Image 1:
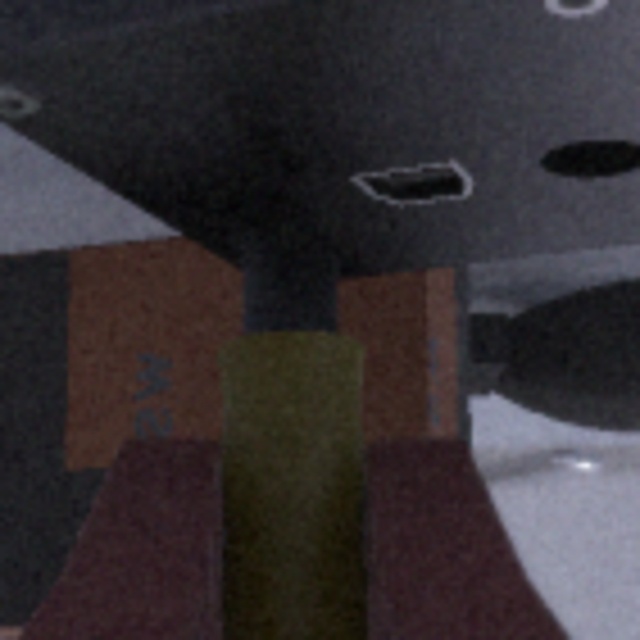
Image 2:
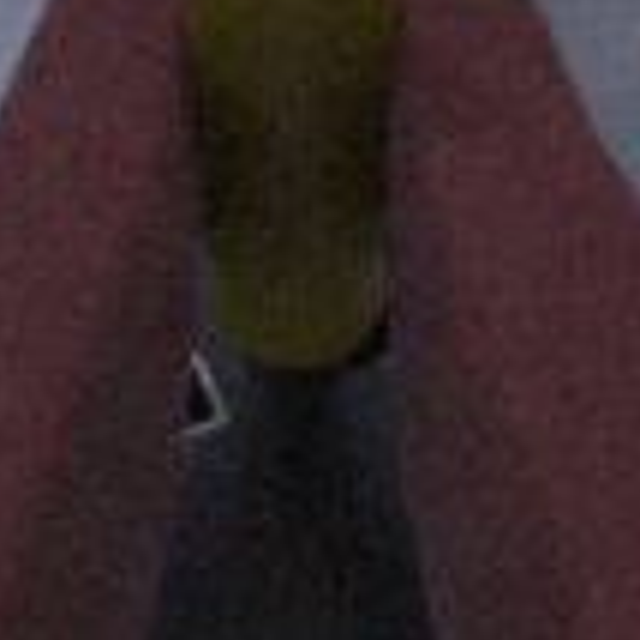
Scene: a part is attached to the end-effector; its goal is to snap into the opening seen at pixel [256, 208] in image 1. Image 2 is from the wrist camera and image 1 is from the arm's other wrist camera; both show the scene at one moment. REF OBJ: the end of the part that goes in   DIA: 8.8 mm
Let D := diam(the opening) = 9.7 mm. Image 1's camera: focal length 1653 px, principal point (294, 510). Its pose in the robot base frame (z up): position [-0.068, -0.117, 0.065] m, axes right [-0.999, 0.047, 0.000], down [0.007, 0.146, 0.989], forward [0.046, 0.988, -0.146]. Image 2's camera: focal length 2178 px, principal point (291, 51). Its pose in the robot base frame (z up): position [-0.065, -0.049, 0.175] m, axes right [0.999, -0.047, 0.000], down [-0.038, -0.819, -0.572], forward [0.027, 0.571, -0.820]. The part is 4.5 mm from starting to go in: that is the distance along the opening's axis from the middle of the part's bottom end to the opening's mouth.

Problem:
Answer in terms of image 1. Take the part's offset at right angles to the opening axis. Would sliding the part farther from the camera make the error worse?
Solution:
No
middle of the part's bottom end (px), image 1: (289, 237)
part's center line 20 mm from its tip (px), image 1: (292, 449)
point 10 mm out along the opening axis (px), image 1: (256, 309)
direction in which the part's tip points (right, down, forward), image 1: [-0.01, -0.99, 0.13]
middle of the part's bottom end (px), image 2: (297, 351)
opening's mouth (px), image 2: (335, 323)
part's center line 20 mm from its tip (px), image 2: (294, 220)
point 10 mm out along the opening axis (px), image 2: (337, 263)
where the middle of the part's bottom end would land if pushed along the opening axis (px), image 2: (297, 377)
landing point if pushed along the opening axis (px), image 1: (289, 190)
